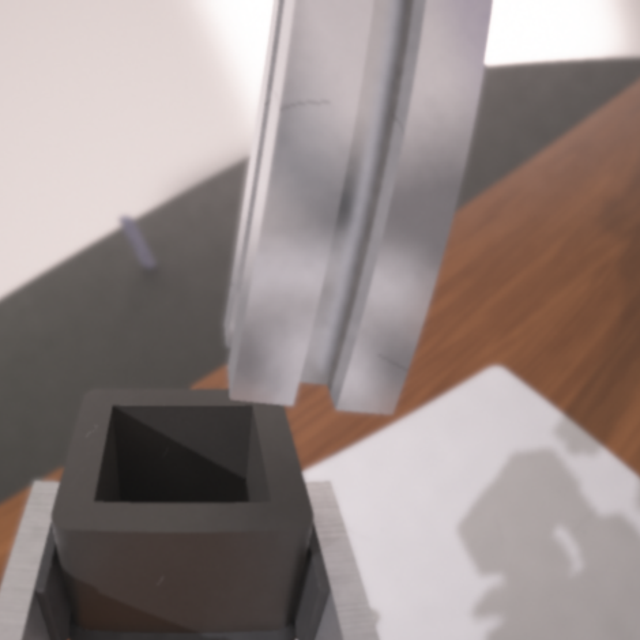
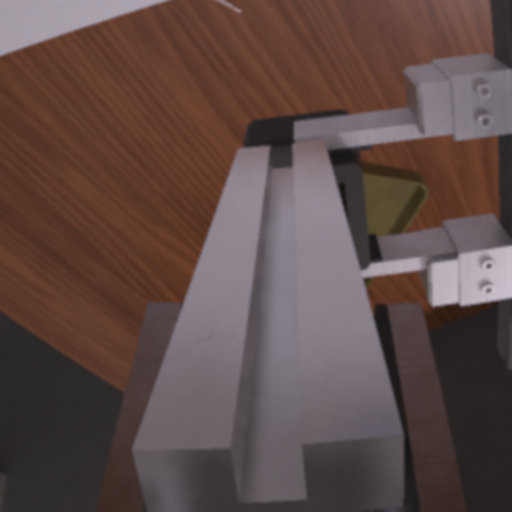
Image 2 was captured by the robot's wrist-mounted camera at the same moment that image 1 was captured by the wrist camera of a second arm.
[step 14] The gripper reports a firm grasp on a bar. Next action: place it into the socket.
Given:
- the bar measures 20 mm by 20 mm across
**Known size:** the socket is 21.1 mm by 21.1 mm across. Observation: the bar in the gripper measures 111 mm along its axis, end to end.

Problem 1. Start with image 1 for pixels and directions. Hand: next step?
Tilt the bar's tail end 7° left, pivoting on its tip. Shift the bar 15.0 mm left and 5.8 mm to the near side. Then push it straight in.

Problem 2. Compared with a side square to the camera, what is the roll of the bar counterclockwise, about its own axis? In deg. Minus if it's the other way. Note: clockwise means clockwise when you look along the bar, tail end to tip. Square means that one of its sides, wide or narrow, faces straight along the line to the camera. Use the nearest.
16

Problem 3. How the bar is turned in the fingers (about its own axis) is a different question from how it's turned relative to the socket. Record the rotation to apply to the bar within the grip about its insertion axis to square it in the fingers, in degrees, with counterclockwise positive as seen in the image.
-6°

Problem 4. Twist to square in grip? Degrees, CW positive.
+6°
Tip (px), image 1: (301, 365)
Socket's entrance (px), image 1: (182, 449)
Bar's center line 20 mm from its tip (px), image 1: (334, 218)
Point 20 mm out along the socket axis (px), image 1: (182, 311)
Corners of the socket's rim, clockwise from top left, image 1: (112, 405), (252, 405), (271, 501), (93, 501)
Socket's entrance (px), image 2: (307, 225)
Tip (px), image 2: (285, 186)
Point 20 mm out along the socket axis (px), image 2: (310, 261)
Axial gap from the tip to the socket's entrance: 10.6 mm
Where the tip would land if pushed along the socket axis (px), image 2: (285, 170)
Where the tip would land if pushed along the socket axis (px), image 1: (293, 430)

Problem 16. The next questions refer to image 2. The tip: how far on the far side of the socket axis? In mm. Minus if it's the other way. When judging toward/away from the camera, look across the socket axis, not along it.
-15.2

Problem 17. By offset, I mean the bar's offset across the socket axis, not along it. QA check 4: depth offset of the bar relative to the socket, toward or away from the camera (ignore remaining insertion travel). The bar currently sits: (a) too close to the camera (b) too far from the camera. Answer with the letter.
a
